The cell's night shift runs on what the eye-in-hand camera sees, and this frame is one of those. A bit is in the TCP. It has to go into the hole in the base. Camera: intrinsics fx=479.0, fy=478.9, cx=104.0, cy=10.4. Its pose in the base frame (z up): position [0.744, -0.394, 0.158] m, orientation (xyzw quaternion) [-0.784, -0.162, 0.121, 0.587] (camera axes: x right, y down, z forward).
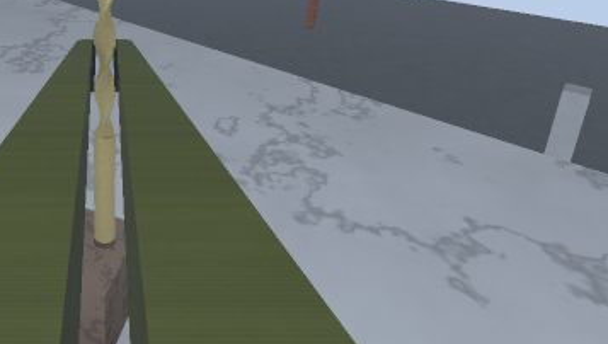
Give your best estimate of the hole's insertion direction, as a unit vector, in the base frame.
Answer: [0.00, 0.00, -1.00]
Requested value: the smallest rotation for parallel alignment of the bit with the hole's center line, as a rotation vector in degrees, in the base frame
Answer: [0, 0, 0]
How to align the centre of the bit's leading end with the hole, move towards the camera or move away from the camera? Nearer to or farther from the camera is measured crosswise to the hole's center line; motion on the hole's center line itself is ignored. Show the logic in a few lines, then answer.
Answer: Lower end at (104, 237), hole at (104, 240)
Gap along the axis ≈ 6.9 mm
Pushed straight in, it lands at (104, 253)
Its miss has a component of 13.0 px towards the camera
Scale that way ≈ 2.15 px/mm
Offset = 13.0 / 2.15 = 6.0 mm
So: away
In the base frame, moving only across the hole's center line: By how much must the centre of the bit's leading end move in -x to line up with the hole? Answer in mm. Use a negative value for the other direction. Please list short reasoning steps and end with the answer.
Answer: Move right ≈ 0.0 mm, along [0.92, 0.40, 0.00]
Move away from the camera ≈ 6.0 mm, along [-0.40, 0.92, 0.00]
x: 0.0 × 0.92 + 6.0 × -0.4 = -2.4 mm
So: 2.4
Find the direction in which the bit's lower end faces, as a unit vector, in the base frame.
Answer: [0.00, 0.00, -1.00]
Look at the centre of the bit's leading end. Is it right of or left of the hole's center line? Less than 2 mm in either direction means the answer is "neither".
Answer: neither
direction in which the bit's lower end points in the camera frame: [0.00, 0.96, 0.28]
